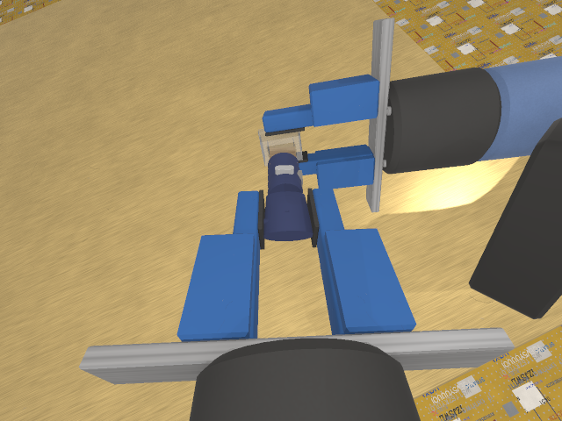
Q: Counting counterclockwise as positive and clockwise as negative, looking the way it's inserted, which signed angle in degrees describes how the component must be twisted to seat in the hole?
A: 8°
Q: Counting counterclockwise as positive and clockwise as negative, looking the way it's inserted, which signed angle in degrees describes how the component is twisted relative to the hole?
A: -8°
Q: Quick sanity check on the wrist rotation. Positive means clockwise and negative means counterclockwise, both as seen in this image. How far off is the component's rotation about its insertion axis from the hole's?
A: 8°
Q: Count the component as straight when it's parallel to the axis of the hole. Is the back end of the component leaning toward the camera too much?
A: No
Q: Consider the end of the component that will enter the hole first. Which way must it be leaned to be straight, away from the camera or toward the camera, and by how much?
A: Away from the camera, 9°
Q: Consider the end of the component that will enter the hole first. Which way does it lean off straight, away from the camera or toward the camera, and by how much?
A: Toward the camera, 9°
